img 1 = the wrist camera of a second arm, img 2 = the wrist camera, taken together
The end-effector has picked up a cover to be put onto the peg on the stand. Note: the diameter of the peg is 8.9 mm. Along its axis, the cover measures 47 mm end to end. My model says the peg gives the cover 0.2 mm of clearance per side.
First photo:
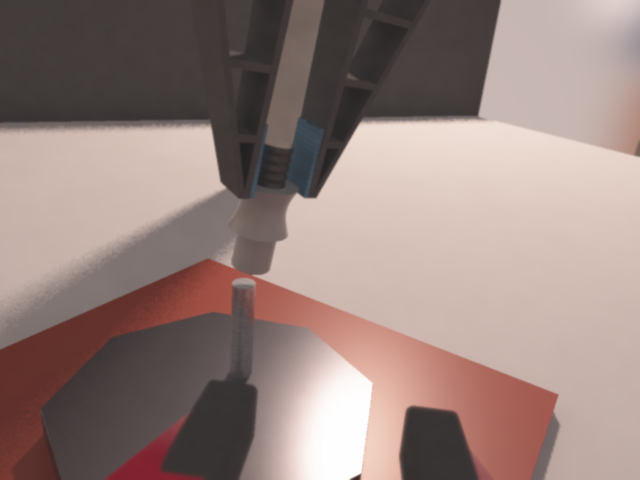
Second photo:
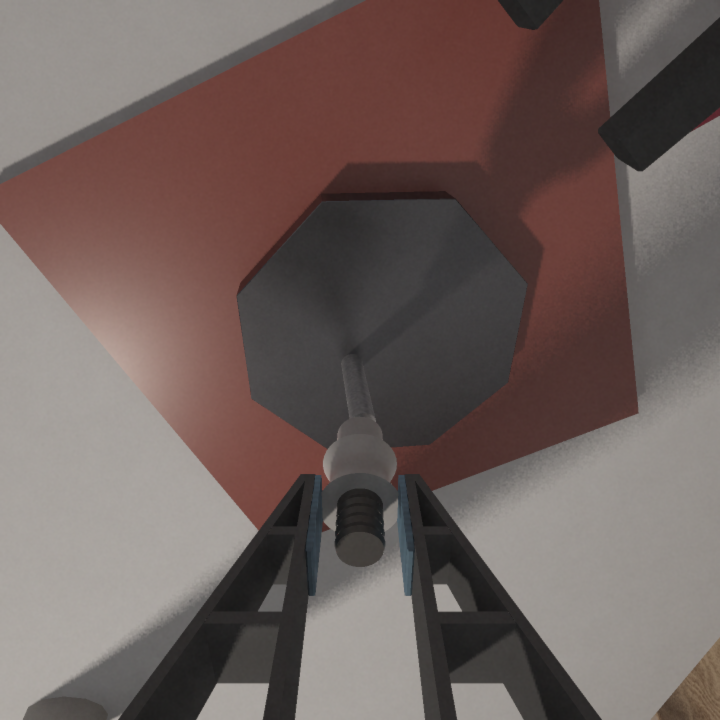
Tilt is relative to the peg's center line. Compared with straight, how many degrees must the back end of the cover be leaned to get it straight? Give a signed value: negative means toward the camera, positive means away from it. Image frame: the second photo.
+7.0°

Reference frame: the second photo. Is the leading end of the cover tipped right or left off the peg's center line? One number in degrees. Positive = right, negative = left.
+5.5
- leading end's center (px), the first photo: (250, 265)
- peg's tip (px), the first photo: (243, 283)
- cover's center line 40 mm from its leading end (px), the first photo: (272, 163)
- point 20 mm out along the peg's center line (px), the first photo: (245, 234)
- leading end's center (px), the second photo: (359, 435)
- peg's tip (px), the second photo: (363, 423)
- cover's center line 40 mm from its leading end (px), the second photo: (359, 526)
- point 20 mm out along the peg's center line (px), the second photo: (371, 464)
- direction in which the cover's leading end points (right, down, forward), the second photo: [0.00, -0.42, 0.91]
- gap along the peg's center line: 7.5 mm
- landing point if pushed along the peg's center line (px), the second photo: (357, 421)
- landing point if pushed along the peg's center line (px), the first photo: (250, 283)

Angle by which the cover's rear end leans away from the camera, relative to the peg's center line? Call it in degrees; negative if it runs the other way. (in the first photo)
-2.3

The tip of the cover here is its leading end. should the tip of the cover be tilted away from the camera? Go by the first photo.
no
